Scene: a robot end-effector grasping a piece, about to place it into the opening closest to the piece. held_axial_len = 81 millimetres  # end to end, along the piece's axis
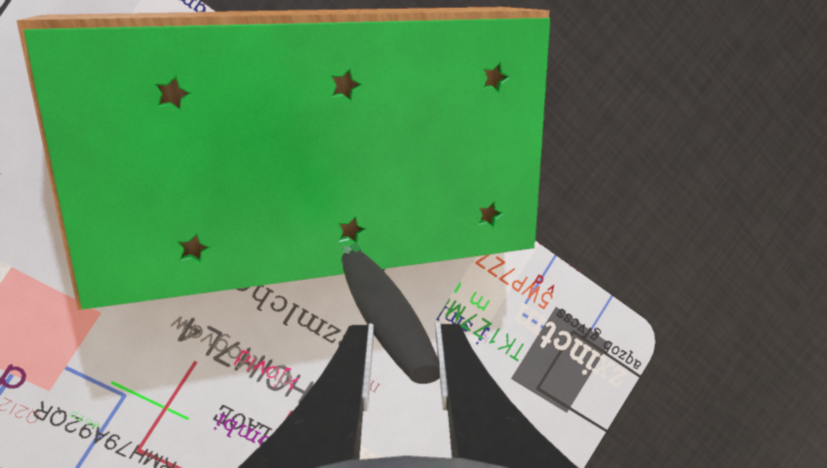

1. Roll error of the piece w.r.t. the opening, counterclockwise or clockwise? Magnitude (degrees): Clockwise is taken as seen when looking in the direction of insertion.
8 deg clockwise
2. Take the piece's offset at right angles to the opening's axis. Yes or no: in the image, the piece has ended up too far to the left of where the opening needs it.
Yes
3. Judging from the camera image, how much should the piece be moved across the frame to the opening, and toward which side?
4.9 mm toward the right
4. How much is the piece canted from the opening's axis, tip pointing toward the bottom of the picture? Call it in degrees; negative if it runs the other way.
0
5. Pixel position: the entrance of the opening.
[351, 231]
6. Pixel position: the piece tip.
[349, 250]
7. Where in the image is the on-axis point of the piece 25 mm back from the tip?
[367, 280]
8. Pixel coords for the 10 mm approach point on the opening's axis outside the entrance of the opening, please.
[357, 240]
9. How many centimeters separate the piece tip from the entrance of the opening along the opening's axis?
1.90 cm
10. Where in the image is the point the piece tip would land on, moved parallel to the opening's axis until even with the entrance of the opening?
[338, 232]
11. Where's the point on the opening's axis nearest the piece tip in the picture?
[363, 249]
